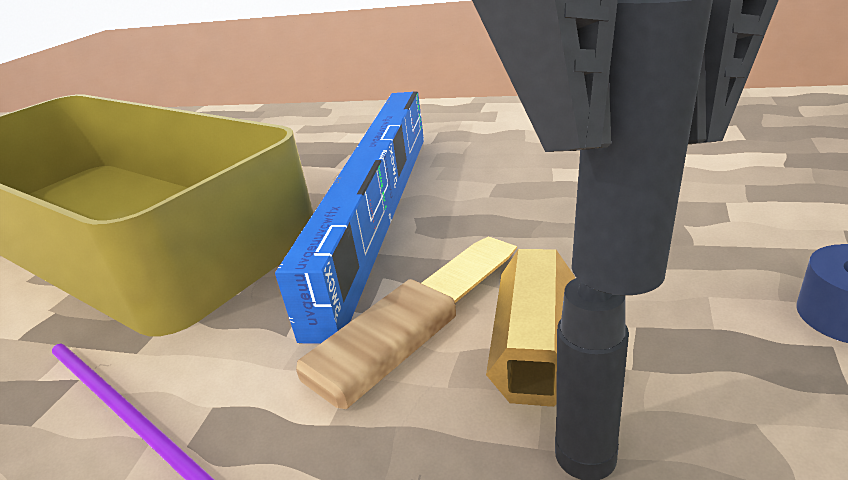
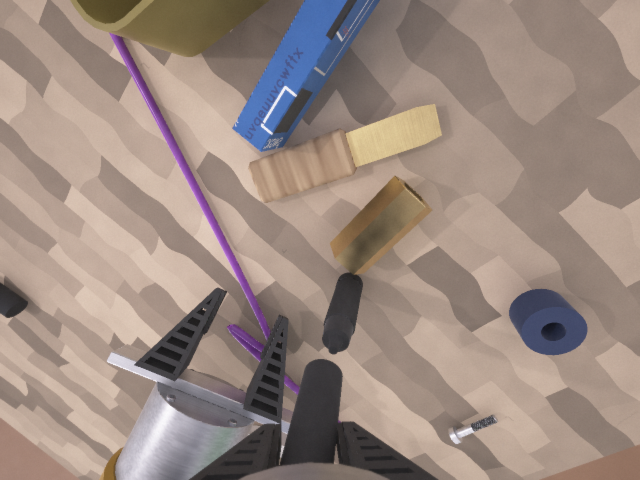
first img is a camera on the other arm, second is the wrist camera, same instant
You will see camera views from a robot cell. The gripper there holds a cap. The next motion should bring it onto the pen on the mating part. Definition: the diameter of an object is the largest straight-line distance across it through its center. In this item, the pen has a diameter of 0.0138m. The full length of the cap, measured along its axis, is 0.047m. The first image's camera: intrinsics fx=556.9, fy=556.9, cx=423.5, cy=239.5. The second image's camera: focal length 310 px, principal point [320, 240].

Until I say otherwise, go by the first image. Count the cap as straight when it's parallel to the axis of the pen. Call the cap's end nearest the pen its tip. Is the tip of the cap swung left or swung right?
It's swung left.
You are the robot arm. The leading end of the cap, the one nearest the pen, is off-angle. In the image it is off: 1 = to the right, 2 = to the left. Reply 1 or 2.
2
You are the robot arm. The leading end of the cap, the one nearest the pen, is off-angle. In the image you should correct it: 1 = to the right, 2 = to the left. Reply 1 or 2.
1
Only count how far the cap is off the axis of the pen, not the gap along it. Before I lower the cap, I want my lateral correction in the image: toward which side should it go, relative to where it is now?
The left.
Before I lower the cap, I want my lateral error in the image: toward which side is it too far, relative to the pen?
The right.
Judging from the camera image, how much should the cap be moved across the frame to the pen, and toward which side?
4.0 mm toward the left
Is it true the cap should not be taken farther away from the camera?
No
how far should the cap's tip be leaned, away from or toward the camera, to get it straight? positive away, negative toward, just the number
+3.3°
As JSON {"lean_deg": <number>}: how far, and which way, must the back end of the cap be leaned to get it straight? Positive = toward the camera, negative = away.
{"lean_deg": 3.3}
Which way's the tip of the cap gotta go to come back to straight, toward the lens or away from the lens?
Away
